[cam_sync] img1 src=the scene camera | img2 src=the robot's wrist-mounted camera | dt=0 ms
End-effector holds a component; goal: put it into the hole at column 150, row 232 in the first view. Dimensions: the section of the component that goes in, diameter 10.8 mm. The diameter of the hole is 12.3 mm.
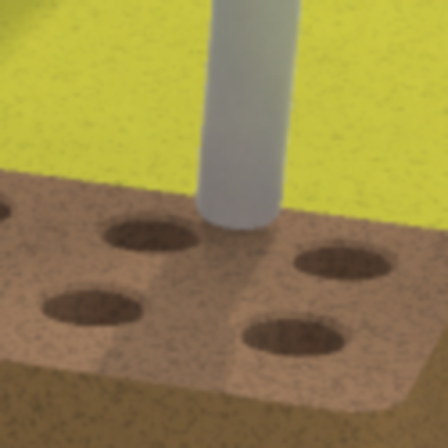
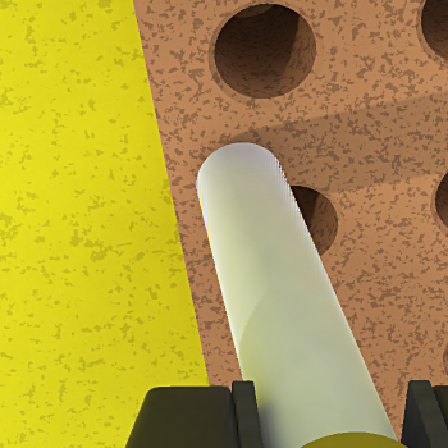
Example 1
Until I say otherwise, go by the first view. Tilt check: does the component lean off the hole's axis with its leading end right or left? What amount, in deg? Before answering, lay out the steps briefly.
Leading end at (237, 212)
20 mm back along its center line: (251, 62)
If it were straight, that would be at (246, 57)
The difference has a component of 4.9 px right
At about 8.18 px/mm, that's 4.9 / 8.18 = 0.6 mm
Its tail end leans asin(0.6 / 20) = 2° that way, so its leading end points left
So: Left, 2°

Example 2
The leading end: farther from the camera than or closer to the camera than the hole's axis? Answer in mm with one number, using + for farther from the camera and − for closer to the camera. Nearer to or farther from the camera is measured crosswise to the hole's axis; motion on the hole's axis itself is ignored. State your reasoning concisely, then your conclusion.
The first view: leading end at (237, 212), hole at (150, 232)
The second view: leading end at (239, 179), hole at (291, 230)
Let g be the gap along the axis, d the offset away from the first view's camera, and s the offset to the right in the first view
s ≈ 10.8 mm
In the first view it looks 2.9 mm out along the axis: 0.93 g + 0.36 d = 2.9
In the second view it looks -4.8 mm across the axis (right is positive): -0.98 d - 0.17 s = -4.8
Solving: g = 1.9 mm, d = 3.0 mm
So: 3.0

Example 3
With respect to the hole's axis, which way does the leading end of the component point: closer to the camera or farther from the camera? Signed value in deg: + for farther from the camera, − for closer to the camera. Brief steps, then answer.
If it were straight, the component would be seen about 69° from end-on
It's seen about 65° from end-on
Its tail end leans 69 - 65 = 4° closer to the camera, so its leading end points farther from the camera
So: 4

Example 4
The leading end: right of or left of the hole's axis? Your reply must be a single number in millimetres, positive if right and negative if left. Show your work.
Leading end at (237, 212), hole at (150, 232)
Gap along the axis ≈ 2.0 mm
Pushed straight in, it lands at (236, 227)
Its miss has a component of 86.0 px right
Scale that way ≈ 7.97 px/mm
Offset = 86.0 / 7.97 = 10.8 mm
So: 10.8

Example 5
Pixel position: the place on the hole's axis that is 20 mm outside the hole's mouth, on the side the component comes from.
(157, 77)

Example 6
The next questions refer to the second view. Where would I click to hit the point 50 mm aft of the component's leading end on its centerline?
(322, 429)

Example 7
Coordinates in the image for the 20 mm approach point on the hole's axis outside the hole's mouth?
(313, 320)

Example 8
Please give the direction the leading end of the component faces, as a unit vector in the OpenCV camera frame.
[-0.05, -0.40, 0.92]

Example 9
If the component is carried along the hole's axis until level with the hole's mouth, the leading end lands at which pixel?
(237, 171)

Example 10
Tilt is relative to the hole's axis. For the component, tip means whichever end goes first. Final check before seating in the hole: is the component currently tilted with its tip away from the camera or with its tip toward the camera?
It is tilted with its tip 3° away from the camera.

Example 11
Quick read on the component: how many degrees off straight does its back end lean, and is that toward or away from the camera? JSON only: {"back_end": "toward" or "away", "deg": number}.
{"back_end": "toward", "deg": 3}
